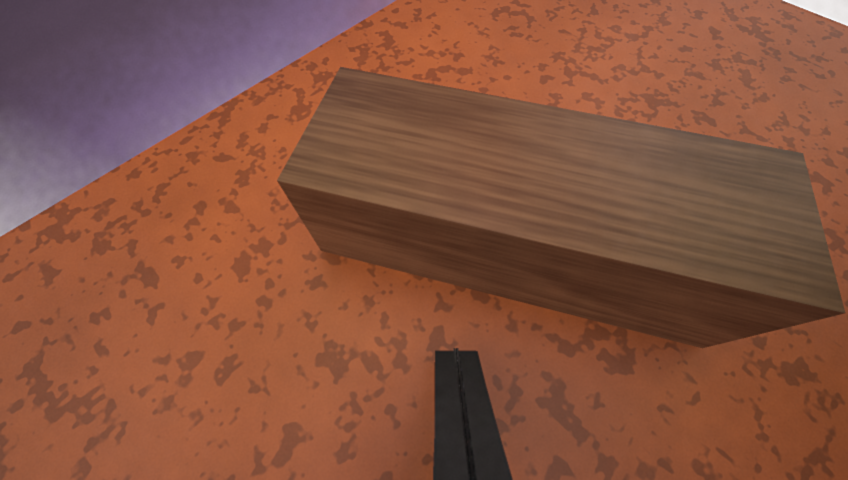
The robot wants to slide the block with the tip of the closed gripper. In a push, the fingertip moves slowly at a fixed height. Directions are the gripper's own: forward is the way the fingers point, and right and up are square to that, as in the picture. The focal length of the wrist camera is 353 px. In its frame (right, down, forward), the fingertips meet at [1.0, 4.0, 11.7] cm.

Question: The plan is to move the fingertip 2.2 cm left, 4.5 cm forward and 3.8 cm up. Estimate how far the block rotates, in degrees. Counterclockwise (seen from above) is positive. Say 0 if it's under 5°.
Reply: -19

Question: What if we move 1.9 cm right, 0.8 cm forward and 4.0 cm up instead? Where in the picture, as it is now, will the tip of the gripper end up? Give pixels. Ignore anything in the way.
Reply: [519, 243]

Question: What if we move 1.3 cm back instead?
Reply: [458, 392]
